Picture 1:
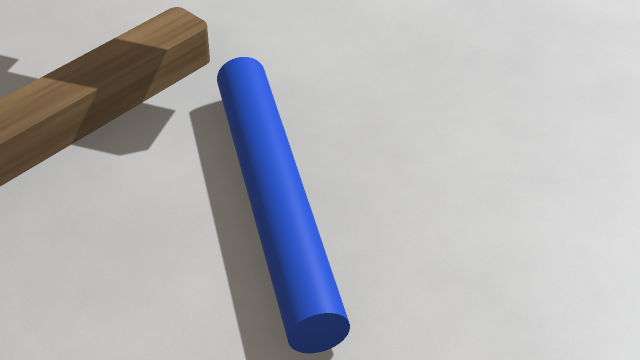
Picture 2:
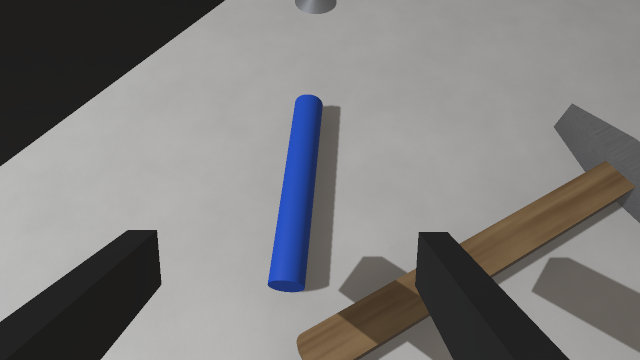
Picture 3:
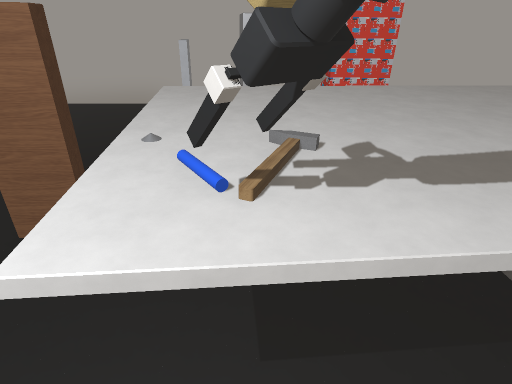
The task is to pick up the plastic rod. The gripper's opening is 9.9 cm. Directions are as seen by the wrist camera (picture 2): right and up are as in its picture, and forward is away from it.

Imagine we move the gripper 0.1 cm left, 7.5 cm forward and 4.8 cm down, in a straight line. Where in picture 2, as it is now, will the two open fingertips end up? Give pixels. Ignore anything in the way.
[211, 314] and [382, 314]

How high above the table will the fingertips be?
0.6 cm

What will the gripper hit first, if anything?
The hammer
